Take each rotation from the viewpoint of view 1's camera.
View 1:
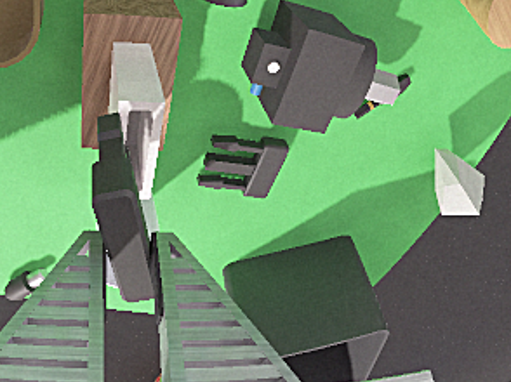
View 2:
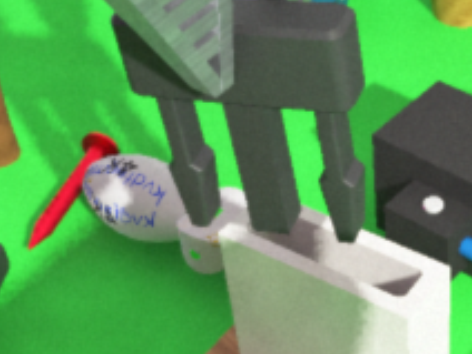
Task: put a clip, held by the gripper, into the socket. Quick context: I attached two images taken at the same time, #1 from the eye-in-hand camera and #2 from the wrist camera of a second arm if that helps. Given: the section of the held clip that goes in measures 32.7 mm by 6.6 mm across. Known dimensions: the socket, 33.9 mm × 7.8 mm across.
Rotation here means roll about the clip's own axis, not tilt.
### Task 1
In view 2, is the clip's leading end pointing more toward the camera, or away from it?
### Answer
Away
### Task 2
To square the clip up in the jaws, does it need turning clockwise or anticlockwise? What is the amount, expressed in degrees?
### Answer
17° clockwise
